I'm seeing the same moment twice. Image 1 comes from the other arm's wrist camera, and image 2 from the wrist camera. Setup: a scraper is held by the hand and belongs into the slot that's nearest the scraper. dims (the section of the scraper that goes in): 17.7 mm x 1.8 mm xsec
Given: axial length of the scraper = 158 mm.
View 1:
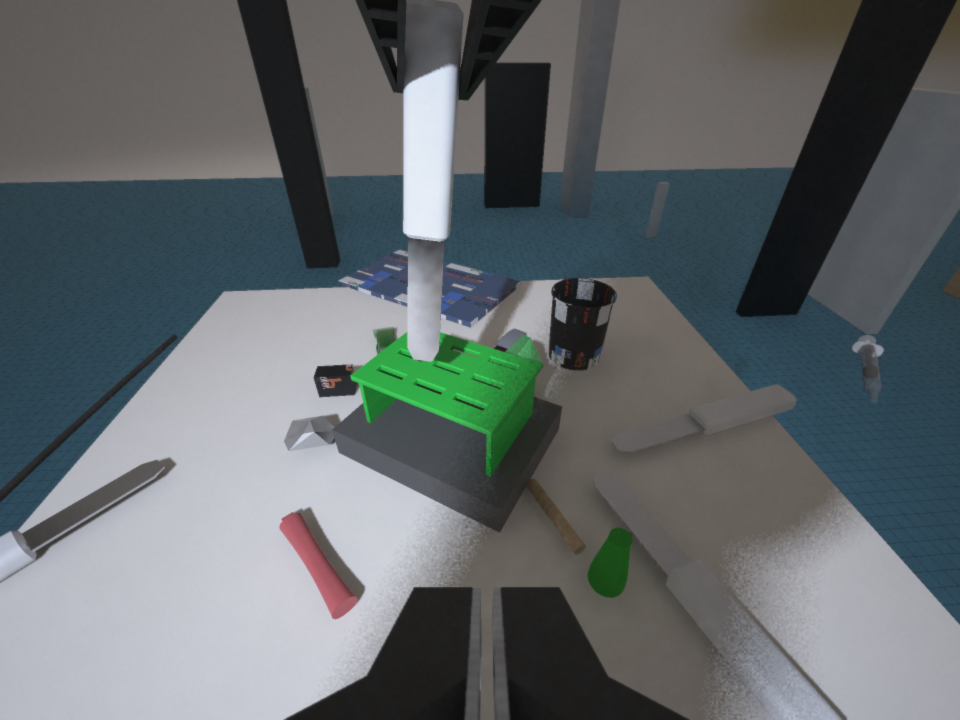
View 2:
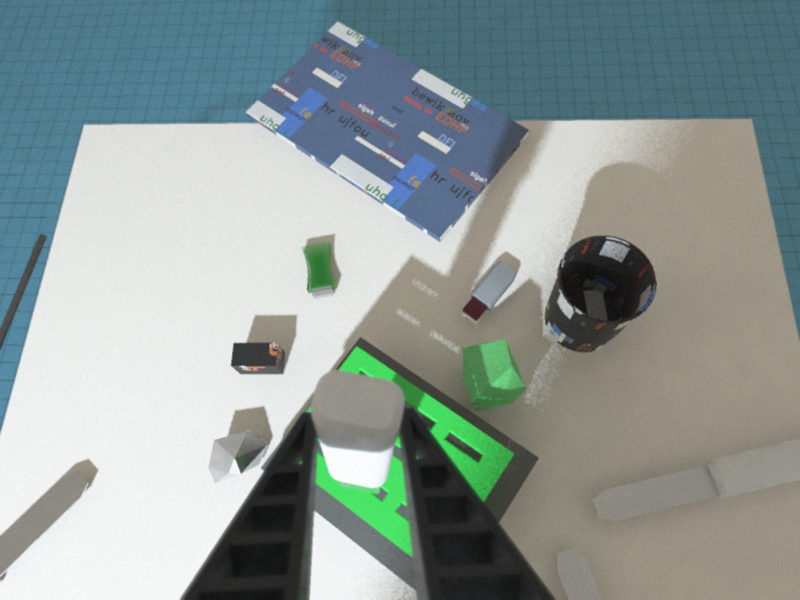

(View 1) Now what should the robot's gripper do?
Tilt the scraper's back end 6° left and 2° toward the camera, pivoting on its leading end. Twist it 24° clockwise, as seen from its back end. Move the scraper 2 mm right and 5 mm away from the camera. Then push it straight in.
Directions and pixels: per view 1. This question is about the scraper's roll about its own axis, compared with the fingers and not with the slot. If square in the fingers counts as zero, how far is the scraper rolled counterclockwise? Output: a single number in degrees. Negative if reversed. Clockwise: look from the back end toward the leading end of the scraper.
-14
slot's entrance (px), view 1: (428, 386)
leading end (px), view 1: (422, 360)
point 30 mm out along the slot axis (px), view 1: (424, 345)
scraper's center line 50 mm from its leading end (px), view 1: (425, 277)
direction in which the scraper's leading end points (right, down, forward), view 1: [-0.10, 0.83, 0.55]
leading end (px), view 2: (360, 489)
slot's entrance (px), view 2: (368, 484)
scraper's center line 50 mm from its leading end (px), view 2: (359, 473)
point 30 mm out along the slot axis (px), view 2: (362, 478)
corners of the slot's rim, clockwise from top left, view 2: (355, 467), (388, 492), (382, 500), (349, 475)
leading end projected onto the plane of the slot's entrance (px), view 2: (365, 493)
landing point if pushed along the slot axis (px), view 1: (426, 391)
